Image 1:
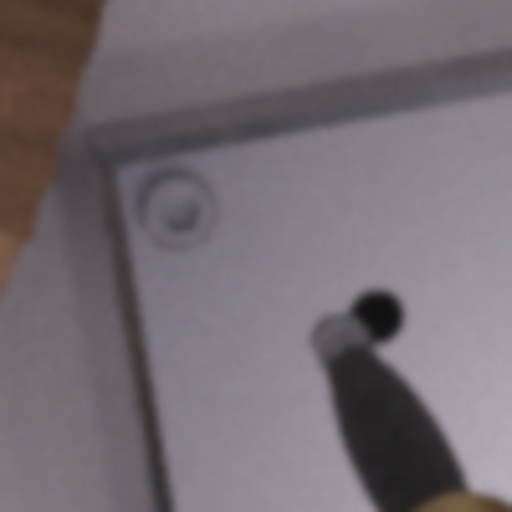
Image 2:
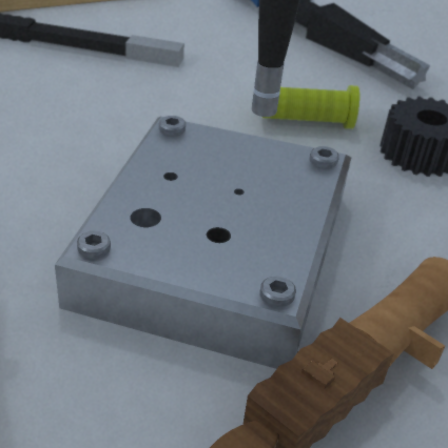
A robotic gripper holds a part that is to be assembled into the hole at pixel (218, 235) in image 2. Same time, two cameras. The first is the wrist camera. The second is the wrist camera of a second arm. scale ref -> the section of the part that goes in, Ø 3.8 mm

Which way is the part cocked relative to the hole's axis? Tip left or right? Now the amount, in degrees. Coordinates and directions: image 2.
1° left

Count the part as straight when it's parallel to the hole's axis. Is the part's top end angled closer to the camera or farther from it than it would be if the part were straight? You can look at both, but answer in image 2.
It's angled farther from the camera.

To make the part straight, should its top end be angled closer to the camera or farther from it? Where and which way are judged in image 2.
It should be angled closer to the camera.

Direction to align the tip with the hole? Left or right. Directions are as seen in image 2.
left

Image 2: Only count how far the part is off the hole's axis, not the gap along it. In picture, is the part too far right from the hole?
Yes

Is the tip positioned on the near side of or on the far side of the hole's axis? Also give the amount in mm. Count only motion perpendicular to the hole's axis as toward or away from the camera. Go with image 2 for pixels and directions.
9.1 mm to the near side

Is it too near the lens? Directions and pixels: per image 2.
Yes
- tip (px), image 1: (336, 338)
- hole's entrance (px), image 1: (376, 317)
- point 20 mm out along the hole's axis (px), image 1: (420, 381)
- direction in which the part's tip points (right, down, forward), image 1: [-0.23, -0.16, 0.96]
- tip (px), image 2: (263, 111)
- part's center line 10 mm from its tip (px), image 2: (273, 46)
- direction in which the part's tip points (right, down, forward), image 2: [-0.04, 0.76, 0.65]
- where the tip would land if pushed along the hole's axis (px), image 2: (243, 270)
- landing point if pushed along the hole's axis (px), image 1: (275, 239)
